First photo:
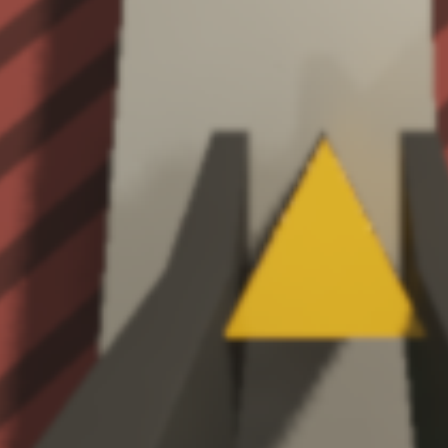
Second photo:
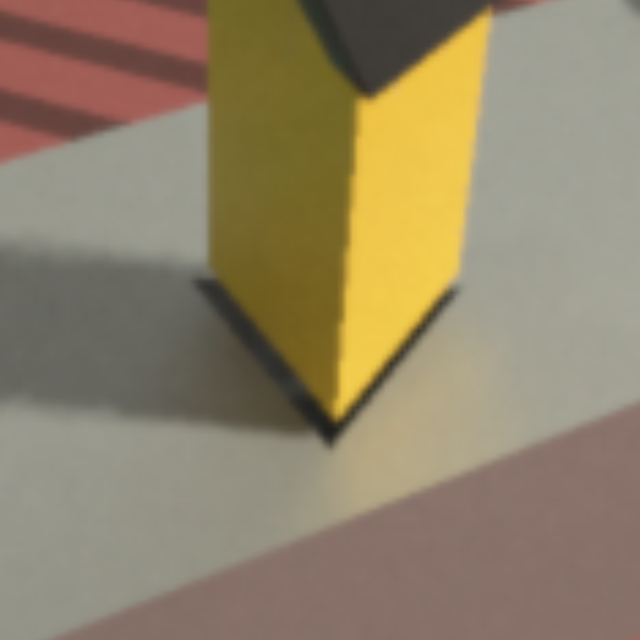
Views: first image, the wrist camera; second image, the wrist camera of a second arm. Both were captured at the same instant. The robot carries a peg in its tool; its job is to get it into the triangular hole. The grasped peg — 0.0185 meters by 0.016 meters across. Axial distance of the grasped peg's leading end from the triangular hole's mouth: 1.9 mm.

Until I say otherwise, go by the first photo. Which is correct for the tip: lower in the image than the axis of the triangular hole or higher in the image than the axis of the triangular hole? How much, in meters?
0.0003 m higher
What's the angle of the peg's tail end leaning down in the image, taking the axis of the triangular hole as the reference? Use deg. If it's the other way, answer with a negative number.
+0.1
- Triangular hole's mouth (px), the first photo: (322, 223)
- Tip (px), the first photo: (324, 222)
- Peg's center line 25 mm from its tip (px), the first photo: (324, 237)
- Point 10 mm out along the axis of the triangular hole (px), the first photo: (322, 229)
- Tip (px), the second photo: (333, 316)
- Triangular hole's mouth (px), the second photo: (327, 335)
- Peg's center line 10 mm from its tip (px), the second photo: (341, 205)
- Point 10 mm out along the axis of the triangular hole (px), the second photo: (334, 226)
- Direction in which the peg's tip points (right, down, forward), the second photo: [-0.04, 0.71, 0.71]
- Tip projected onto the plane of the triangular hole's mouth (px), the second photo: (332, 336)
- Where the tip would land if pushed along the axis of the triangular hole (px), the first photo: (324, 221)
